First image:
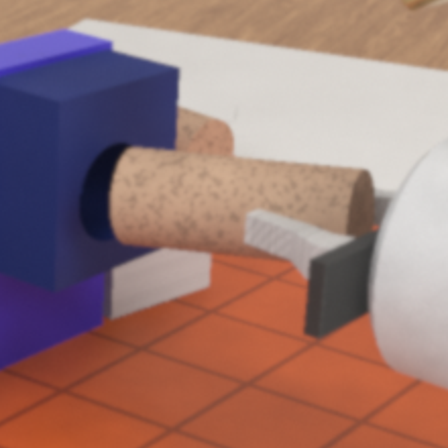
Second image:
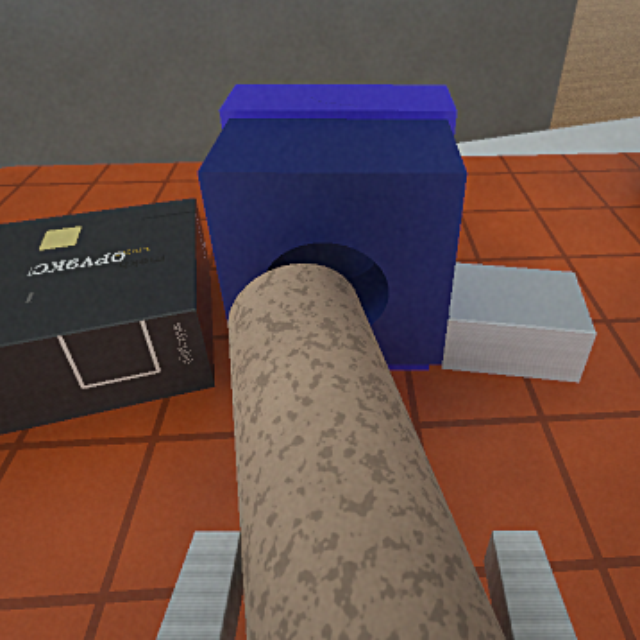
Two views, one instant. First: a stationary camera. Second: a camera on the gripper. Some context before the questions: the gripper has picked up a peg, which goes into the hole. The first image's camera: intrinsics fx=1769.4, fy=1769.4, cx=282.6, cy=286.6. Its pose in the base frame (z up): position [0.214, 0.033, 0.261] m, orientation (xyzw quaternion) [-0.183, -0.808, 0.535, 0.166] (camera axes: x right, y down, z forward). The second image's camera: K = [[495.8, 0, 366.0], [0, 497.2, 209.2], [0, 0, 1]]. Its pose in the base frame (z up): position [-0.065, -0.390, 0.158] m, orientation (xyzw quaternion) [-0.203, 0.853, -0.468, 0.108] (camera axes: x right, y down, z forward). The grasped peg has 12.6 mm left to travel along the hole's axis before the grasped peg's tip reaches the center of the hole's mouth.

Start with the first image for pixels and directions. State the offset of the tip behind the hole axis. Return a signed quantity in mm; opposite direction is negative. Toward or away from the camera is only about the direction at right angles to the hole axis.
-7
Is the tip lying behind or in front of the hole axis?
in front
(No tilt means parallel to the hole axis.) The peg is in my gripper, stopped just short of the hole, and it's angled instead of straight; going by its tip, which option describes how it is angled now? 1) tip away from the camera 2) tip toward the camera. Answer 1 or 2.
2
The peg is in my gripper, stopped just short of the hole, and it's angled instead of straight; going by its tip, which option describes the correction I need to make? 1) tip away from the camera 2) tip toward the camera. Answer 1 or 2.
1
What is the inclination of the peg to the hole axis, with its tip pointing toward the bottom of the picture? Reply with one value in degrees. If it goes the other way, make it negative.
11
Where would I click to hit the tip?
(130, 195)
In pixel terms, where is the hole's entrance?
(112, 192)
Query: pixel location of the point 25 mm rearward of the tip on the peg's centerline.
(202, 203)
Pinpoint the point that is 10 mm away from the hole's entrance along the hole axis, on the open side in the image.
(136, 199)
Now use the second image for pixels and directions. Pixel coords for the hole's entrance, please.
(325, 293)
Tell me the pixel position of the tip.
(295, 319)
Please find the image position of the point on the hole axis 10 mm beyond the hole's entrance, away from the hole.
(323, 321)
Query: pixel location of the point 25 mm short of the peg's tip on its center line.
(315, 400)
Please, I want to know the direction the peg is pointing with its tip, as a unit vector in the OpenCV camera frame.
[-0.28, -0.45, 0.85]
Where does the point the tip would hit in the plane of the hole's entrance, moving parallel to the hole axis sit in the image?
(301, 283)
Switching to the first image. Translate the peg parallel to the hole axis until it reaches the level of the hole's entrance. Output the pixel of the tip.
(100, 186)
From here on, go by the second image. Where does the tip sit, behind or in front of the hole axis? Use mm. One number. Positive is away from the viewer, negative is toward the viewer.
-3
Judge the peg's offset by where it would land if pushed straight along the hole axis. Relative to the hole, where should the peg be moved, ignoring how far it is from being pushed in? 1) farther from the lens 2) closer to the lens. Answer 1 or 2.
1
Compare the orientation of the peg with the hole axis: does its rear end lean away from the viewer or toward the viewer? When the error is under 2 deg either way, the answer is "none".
toward
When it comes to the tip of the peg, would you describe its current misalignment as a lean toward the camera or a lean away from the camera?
Away
